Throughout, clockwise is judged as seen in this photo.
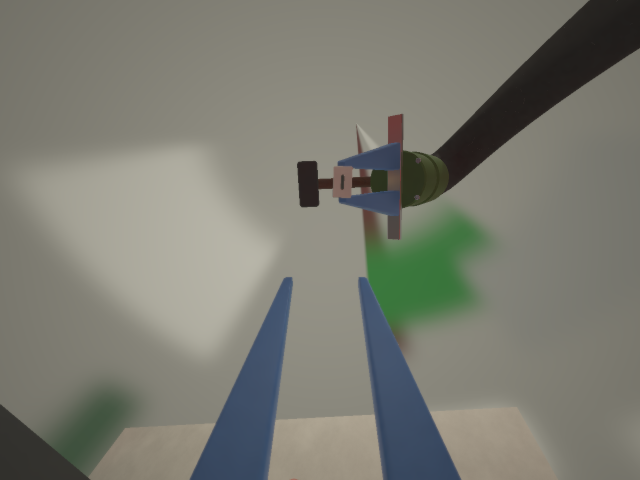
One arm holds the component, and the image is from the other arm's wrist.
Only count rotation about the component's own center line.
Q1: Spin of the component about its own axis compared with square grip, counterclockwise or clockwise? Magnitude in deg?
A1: Clockwise, 4.6 degrees
